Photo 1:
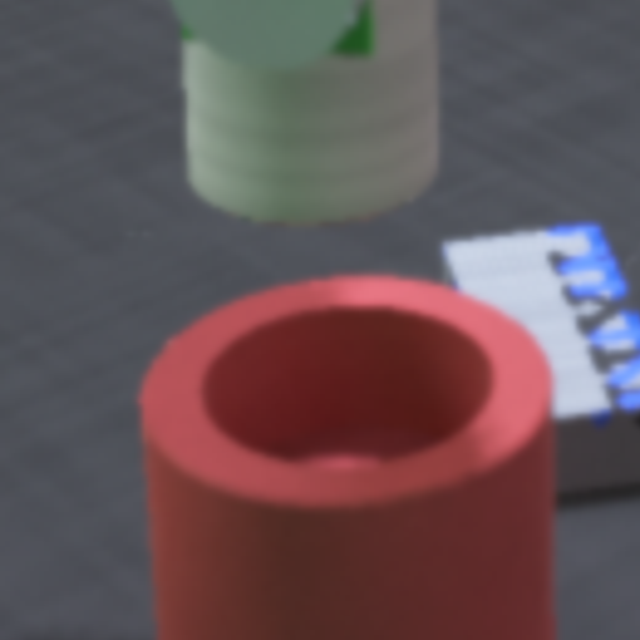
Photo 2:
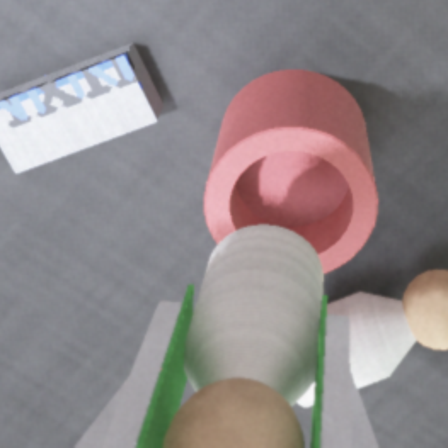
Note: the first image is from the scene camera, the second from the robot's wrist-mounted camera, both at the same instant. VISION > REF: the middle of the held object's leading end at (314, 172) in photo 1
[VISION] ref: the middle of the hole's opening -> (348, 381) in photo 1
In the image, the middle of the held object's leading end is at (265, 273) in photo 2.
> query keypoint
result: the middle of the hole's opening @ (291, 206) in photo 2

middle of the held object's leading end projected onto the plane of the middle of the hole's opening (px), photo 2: (270, 221)
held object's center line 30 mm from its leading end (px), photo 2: (242, 405)
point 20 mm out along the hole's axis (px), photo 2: (289, 268)
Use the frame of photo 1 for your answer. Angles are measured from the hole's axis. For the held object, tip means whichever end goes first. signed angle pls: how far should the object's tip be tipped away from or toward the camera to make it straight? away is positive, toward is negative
+3°
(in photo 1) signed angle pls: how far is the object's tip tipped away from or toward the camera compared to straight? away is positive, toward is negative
-3°
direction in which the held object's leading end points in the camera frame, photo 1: [-0.01, 0.95, 0.32]
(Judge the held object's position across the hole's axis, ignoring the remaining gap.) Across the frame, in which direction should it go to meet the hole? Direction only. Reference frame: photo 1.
right
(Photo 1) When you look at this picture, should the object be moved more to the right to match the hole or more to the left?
right
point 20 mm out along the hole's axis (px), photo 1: (340, 166)
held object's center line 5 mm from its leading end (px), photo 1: (312, 116)
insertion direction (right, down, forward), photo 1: [0.00, 0.93, 0.37]
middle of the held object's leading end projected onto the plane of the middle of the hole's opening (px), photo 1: (321, 351)
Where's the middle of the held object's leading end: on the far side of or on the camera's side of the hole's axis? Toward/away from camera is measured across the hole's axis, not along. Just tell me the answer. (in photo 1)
far side
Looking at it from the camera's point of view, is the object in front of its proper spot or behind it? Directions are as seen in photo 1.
behind
